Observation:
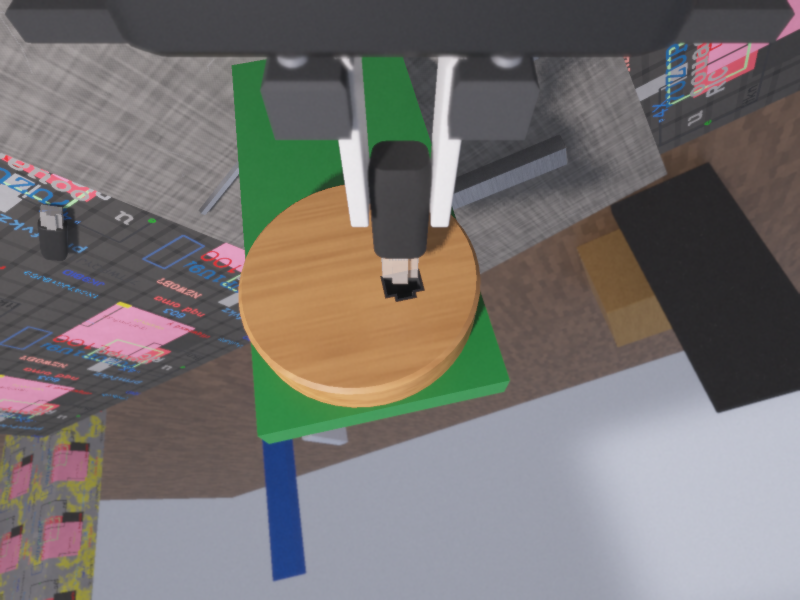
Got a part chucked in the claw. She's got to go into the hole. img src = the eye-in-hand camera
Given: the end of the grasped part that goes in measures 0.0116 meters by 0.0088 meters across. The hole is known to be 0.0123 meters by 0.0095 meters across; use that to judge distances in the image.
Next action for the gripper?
Tilt the part's rear end 2° left, pivoting on its tip. Roll it 12° counterclockwise, as seen from its rear end. Shift the part 1 mm farther from the camera. Then push it straight in.
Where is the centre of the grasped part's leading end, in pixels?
[400, 269]
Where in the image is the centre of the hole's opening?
[402, 283]
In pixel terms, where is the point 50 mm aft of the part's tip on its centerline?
[400, 163]
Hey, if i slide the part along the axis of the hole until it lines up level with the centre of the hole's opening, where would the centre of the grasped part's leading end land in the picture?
[401, 284]
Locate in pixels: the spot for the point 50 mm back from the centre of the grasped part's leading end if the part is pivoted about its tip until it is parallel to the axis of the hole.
[391, 164]
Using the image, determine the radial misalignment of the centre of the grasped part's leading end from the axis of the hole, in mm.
1 mm
